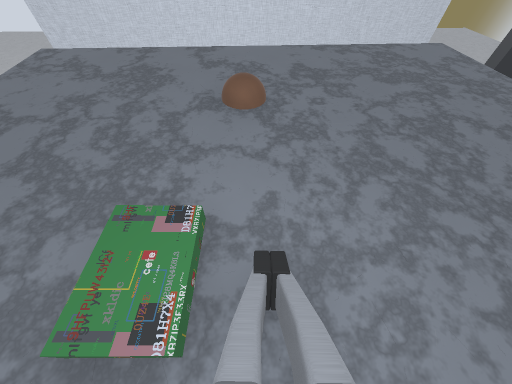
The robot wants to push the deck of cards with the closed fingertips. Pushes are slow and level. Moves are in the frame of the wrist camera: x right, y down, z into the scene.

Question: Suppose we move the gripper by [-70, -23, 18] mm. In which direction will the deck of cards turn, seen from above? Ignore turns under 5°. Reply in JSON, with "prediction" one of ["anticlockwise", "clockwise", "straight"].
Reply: {"prediction": "anticlockwise"}
